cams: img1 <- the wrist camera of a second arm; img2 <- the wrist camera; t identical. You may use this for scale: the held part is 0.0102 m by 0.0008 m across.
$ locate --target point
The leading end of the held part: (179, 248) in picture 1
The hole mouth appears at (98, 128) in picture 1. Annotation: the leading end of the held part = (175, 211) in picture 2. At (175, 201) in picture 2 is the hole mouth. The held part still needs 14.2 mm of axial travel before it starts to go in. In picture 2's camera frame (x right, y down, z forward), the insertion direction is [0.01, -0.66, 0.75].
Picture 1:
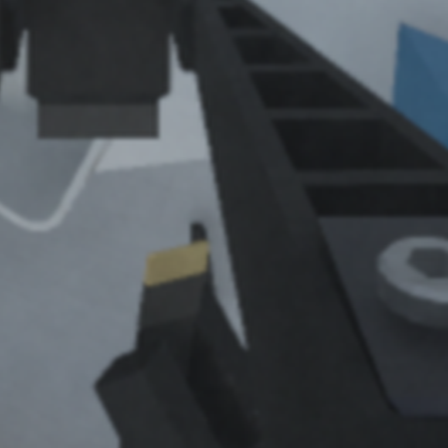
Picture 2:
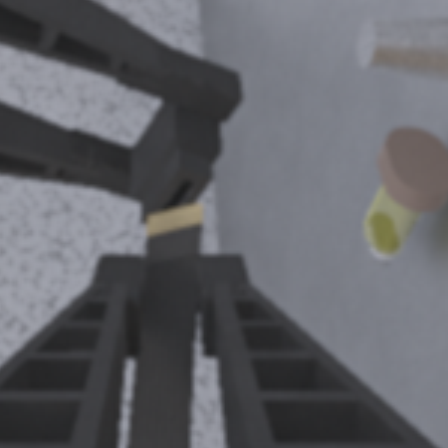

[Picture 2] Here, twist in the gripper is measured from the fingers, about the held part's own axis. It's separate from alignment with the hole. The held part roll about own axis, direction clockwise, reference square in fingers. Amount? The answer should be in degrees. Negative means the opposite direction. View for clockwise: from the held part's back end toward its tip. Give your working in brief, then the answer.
Across its tip, its midline runs from (149, 218) to (202, 204)
Square in the fingers, that would run from (145, 209) to (205, 212)
So it's rolled about 27° anticlockwise
Answer: -27
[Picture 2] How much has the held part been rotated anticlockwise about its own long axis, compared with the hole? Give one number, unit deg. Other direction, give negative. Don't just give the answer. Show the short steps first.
Across its tip, its midline runs from (149, 218) to (202, 204)
Matched to the hole, that would run from (162, 226) to (189, 195)
So it's rolled about 36° clockwise
Answer: -36
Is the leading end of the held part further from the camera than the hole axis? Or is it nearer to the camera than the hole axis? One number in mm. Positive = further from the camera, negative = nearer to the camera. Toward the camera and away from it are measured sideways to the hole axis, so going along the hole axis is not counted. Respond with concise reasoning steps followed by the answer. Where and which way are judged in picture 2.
Picture 2: tip at (175, 211), hole at (175, 201)
Picture 1: tip at (179, 248), hole at (98, 128)
Let g be the gap along the axis, d the offset away from picture 2's camera, and s the offset to the right in picture 2
s ≈ -0.1 mm
In picture 2 it looks 1.6 mm out along the axis: 0.71 g + 0.7 d = 1.6
In picture 1 it looks 15.4 mm out along the axis: 0.93 g - 0.17 d - 0.33 s = 15.4
Solving: g = 14.3 mm, d = -12.2 mm
Answer: -12.2
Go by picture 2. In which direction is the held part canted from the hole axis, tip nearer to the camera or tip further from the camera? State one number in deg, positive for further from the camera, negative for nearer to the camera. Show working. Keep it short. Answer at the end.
If it were straight, the held part would be seen about 46° from end-on
It's seen about 54° from end-on
Its back end leans 54 - 46 = 8° further from the camera, so its tip points nearer to the camera
Answer: -8
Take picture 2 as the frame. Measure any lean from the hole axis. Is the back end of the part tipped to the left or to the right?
left
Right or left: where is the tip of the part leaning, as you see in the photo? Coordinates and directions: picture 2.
right
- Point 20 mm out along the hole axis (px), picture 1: (99, 267)
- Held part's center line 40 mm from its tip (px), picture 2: (158, 437)
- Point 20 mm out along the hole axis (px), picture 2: (177, 284)
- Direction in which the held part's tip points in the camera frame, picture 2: [0.08, -0.75, 0.66]
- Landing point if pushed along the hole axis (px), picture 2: (174, 154)
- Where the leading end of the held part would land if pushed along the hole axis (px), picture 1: (179, 145)
